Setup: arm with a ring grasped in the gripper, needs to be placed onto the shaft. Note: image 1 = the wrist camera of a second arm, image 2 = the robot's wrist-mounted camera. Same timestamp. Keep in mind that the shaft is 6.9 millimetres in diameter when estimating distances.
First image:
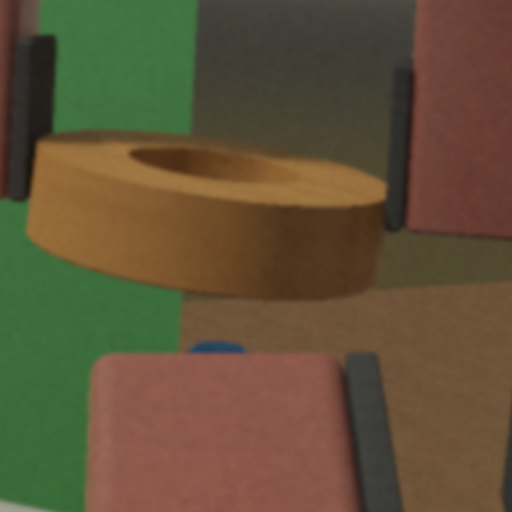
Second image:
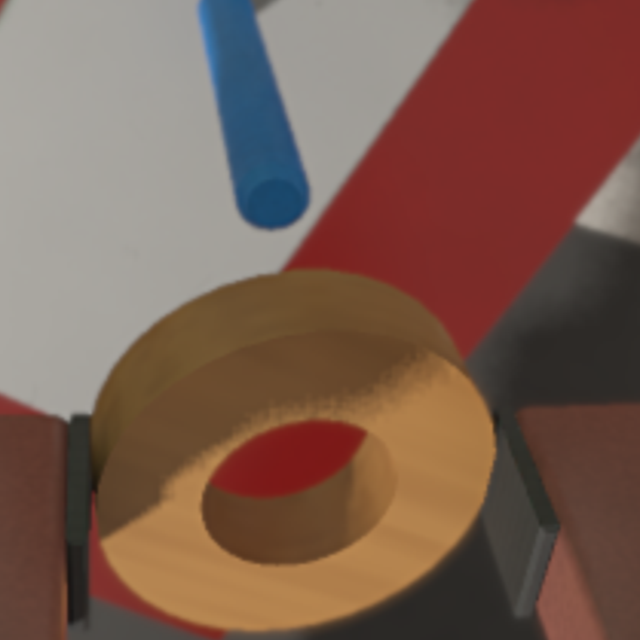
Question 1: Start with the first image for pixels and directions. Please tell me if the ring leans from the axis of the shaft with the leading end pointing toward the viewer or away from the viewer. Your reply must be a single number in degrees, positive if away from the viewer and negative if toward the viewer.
2
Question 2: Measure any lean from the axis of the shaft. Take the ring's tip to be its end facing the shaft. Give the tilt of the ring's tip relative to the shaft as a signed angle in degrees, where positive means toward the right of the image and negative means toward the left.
-5°
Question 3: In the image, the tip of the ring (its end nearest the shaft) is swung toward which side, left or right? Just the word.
left
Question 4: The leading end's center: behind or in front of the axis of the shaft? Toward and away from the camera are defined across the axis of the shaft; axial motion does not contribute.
In front
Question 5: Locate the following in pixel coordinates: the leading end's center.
(201, 254)
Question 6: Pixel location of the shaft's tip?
(219, 346)
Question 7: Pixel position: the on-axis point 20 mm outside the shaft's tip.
(229, 154)
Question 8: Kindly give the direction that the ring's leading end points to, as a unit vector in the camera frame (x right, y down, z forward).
[-0.13, 0.98, 0.12]
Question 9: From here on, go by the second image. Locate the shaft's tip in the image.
(274, 202)
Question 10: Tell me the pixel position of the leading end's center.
(279, 429)
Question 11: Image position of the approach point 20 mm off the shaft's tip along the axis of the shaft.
(305, 329)
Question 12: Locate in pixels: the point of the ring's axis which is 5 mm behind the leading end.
(291, 466)
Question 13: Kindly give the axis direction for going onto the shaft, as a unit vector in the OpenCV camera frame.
[0.00, -0.50, 0.87]
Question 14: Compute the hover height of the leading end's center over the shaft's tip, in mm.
12 mm
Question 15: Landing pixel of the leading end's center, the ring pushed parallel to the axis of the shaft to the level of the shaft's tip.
(265, 349)
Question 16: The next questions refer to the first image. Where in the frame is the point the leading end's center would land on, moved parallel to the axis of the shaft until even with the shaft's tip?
(195, 379)
